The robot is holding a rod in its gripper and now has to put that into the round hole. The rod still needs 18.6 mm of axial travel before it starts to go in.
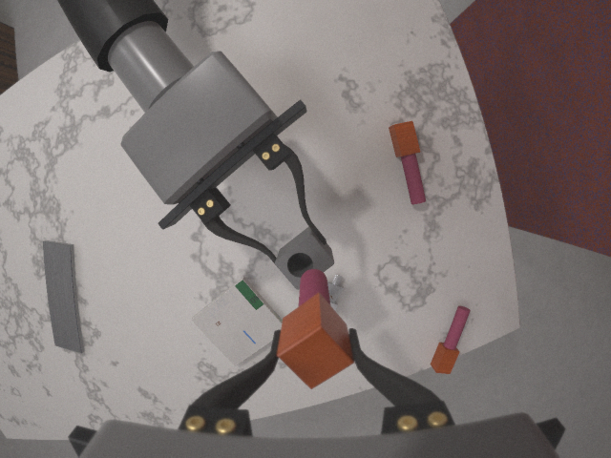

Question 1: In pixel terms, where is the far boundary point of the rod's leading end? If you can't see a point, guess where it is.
(313, 294)

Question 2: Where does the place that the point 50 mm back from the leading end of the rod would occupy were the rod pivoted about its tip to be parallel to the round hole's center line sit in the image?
(314, 319)

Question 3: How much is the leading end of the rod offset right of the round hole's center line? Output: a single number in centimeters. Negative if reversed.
0.9

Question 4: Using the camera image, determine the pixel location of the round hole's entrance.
(300, 265)

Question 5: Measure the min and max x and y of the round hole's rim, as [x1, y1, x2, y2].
[287, 252, 313, 277]

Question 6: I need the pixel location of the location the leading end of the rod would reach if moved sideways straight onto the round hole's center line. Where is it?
(299, 274)

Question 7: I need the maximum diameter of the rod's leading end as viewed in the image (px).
27 px

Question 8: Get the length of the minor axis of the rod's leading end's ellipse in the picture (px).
25 px

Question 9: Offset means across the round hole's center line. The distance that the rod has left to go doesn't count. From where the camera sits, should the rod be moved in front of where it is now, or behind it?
in front

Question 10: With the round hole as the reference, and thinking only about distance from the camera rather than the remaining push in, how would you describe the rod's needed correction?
Closer to the camera

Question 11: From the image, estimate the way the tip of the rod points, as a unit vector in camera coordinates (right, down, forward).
[0.01, -0.21, 0.98]

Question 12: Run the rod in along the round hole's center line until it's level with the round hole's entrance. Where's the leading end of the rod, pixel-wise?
(313, 271)

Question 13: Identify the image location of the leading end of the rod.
(313, 281)

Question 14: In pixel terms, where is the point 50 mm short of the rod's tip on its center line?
(314, 319)

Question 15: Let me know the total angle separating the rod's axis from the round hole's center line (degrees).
0°
